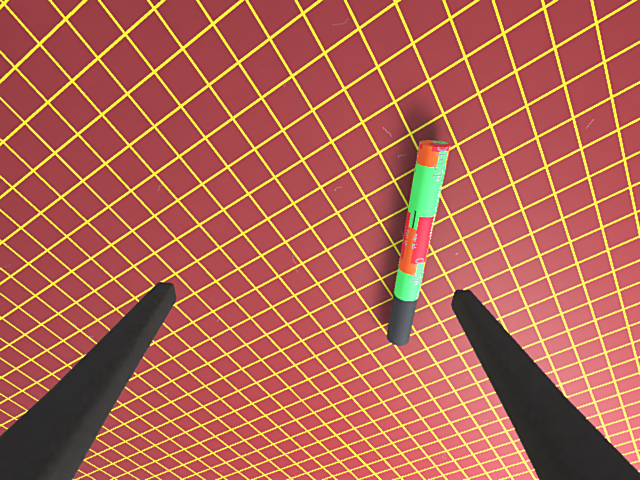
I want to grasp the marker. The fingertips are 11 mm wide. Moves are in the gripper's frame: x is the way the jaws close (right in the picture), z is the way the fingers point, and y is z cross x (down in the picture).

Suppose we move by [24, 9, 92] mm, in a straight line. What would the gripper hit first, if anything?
The table

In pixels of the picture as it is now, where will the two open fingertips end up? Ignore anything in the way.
[269, 215] and [439, 220]

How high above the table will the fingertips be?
-6 mm

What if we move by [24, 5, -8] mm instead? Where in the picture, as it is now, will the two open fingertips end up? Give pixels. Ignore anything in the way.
[234, 316] and [520, 323]

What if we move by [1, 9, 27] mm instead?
[201, 271] and [431, 276]

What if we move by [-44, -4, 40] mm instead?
[113, 231] and [337, 236]

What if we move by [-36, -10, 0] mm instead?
[75, 267] and [364, 275]

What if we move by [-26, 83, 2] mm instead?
[153, 419] and [366, 423]

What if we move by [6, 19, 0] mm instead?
[197, 328] and [457, 334]

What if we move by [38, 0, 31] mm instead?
[280, 253] and [510, 259]
